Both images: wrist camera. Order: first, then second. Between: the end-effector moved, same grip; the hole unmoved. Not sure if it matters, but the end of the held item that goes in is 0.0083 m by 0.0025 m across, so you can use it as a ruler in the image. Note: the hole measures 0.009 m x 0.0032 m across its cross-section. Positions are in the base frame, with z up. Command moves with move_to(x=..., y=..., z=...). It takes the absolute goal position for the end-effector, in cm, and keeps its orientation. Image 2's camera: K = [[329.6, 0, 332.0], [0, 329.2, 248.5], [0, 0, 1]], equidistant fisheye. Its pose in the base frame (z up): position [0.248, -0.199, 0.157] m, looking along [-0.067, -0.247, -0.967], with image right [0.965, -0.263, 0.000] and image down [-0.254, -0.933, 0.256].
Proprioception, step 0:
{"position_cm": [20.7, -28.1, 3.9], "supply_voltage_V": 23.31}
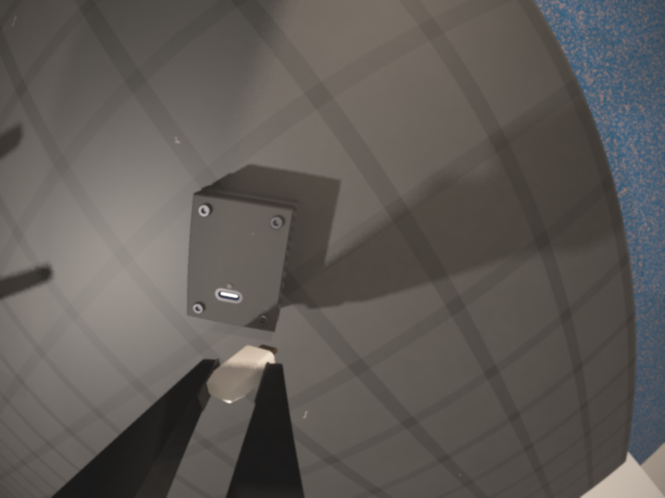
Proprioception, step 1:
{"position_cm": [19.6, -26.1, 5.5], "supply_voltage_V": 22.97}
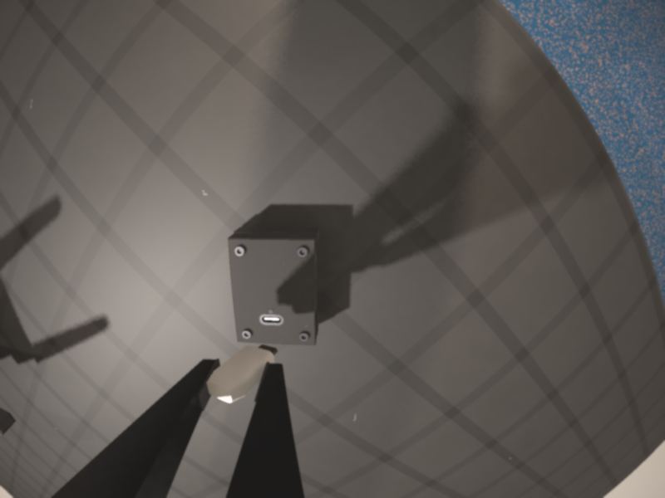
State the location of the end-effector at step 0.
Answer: [20.7, -28.1, 3.9]

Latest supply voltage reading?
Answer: 22.97 V

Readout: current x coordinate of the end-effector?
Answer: 19.6 cm

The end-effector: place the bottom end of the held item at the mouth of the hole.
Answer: move_to(x=19.5, y=-25.7, z=3.6)

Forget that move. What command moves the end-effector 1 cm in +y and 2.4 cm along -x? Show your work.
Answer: Now at [19.6, -26.1, 5.5]
Move by [-2.4, 1.0, 0.0]
x: 19.6 - 2.4 = 17.2
y: -26.1 + 1.0 = -25.1
z: 5.5 + 0.0 = 5.5
=> move_to(x=17.2, y=-25.1, z=5.5)
